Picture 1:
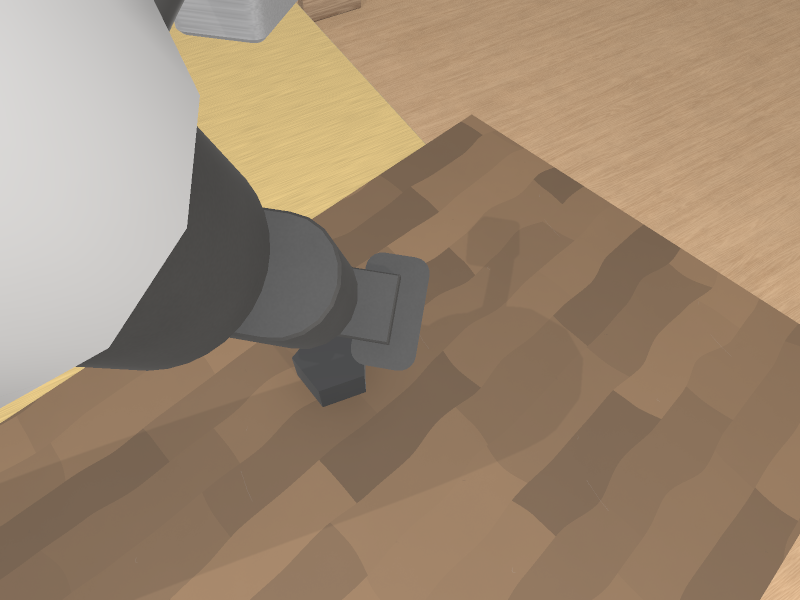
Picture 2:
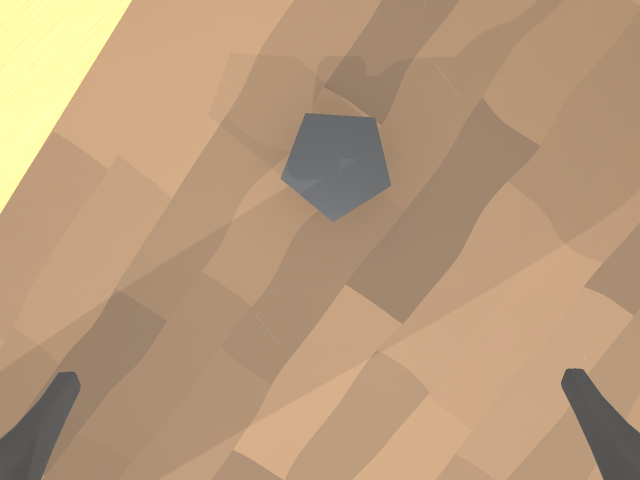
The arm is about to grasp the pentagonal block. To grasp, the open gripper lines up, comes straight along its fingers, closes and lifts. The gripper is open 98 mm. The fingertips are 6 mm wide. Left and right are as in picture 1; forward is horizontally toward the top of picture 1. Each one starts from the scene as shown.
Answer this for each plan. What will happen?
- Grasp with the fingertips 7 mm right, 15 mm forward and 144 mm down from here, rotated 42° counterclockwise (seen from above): It slips out as the fingers close.
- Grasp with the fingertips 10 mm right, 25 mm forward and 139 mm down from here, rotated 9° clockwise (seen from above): It slips out as the fingers close.
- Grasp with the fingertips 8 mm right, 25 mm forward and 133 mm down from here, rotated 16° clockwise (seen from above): It slips out as the fingers close.
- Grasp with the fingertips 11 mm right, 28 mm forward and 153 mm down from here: A finger hits the table on the way in.
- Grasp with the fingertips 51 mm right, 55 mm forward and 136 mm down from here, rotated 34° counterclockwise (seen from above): A finger hits the pentagonal block on the way in.
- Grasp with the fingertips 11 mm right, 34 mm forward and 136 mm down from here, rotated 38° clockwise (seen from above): It's held firmly, and lifts cleanly.
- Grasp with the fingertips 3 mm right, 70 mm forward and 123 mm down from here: The fingers miss it, and close on air.
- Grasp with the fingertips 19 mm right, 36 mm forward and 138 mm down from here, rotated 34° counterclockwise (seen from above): It's held firmly, and lifts cleanly.
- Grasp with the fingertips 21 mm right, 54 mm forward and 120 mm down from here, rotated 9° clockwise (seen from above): The fingers miss it, and close on air.
